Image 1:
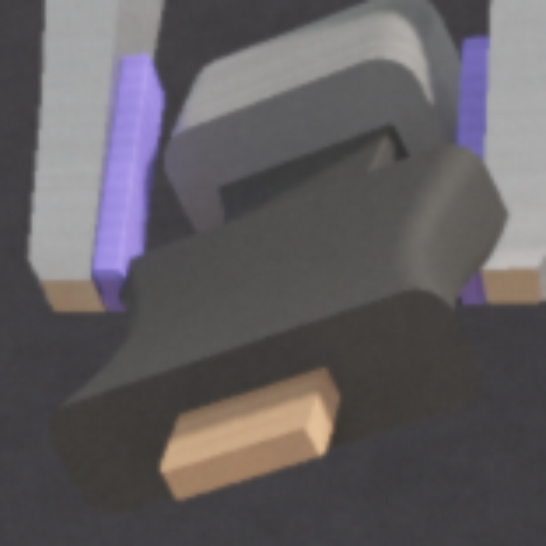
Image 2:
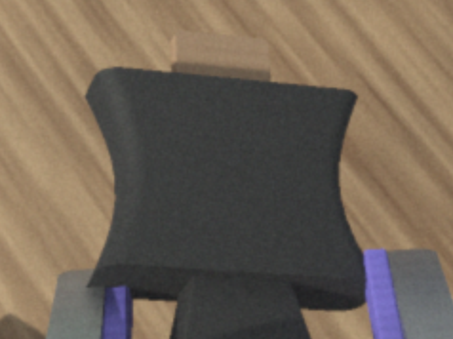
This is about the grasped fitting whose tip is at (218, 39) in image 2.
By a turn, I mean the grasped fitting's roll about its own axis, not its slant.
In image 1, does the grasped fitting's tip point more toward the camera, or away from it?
Toward
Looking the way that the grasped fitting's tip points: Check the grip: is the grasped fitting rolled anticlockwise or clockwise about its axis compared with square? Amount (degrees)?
19 degrees clockwise
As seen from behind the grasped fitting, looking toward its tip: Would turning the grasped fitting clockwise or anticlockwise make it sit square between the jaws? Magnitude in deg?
19 degrees anticlockwise
